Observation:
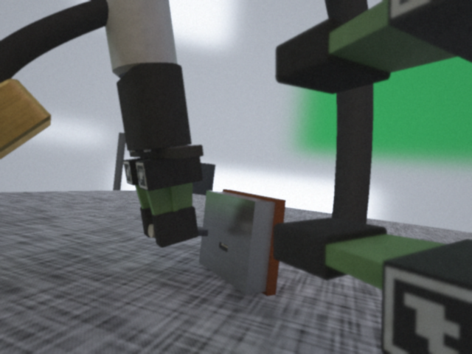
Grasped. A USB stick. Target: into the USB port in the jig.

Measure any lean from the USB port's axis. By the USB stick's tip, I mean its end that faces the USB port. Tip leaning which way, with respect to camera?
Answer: Toward the camera.

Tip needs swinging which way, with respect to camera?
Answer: Away from the camera.

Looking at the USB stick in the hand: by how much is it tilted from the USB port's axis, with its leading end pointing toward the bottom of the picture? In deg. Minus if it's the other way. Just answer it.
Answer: +1

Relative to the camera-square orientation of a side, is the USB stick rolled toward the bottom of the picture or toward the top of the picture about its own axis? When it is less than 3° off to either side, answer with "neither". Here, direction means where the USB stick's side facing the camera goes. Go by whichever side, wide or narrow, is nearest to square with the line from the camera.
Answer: down

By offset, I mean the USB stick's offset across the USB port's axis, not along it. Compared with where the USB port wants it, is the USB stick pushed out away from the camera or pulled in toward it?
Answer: Pushed out

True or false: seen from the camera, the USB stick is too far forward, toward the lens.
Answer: False

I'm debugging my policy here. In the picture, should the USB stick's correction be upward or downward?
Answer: Downward

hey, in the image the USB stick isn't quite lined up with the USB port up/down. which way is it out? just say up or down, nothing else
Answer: up
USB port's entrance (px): (223, 246)
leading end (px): (205, 231)
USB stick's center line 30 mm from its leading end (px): (164, 231)
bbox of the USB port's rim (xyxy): [218, 241, 228, 252]
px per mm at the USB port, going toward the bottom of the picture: 1.4
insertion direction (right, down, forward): [0.84, 0.09, 0.54]
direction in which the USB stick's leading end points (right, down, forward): [0.87, 0.09, 0.48]
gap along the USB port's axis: 11.0 mm
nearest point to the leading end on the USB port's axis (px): (209, 247)
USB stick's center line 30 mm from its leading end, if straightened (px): (165, 231)
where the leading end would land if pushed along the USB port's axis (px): (218, 231)
